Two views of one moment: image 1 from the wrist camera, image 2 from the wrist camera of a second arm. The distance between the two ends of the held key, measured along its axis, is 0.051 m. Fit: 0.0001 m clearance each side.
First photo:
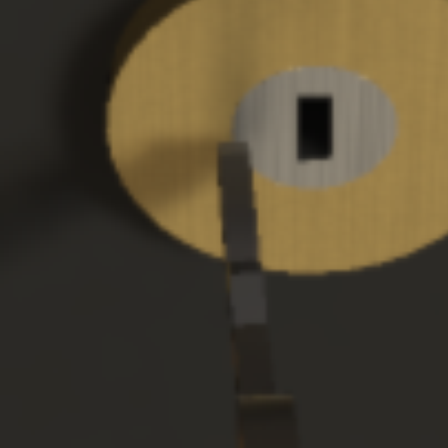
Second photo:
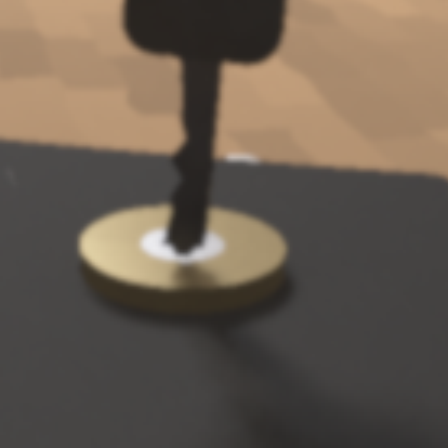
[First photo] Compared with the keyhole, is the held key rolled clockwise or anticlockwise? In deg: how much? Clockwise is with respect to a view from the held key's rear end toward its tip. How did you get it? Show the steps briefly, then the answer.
Across its tip, its midline runs from (216, 152) to (247, 150)
Matched to the keyhole, that would run from (216, 152) to (247, 150)
So it's rolled about 0°
Final answer: 0°

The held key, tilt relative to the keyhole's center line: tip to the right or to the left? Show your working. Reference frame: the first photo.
Tip at (232, 151)
20 mm back along its center line: (253, 366)
If it were straight, that would be at (234, 358)
The difference has a component of 18.0 px to the right
At about 14.98 px/mm, that's 18.0 / 14.98 = 1.2 mm
Its rear end leans asin(1.2 / 20) = 3° that way, so its tip points to the left
Final answer: Left

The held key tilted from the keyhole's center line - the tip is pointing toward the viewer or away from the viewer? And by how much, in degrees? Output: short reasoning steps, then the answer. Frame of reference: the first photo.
If it were straight, the held key would be seen about 43° from end-on
It's seen about 46° from end-on
Its rear end leans 46 - 43 = 3° away from the viewer, so its tip points toward the viewer
Final answer: Toward, 3°

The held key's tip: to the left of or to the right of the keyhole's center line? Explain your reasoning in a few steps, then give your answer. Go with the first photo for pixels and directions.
Tip at (232, 151), keyhole at (314, 128)
Gap along the axis ≈ 1.2 mm
Pushed straight in, it lands at (232, 140)
Its miss has a component of 83.1 px to the left
Scale that way ≈ 13.58 px/mm
Offset = 83.1 / 13.58 = 6.1 mm
Final answer: Left
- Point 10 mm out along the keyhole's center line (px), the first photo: (319, 225)
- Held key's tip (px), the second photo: (183, 253)
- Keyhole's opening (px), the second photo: (182, 244)
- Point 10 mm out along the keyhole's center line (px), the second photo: (184, 181)
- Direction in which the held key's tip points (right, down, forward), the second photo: [-0.08, 0.98, 0.16]
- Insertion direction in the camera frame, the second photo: [-0.03, 0.98, 0.22]
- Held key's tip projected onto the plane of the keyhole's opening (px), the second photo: (182, 261)

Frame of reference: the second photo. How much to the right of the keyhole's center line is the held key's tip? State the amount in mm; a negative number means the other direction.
0.1

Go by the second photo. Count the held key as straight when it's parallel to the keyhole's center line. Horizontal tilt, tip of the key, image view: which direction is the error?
Left
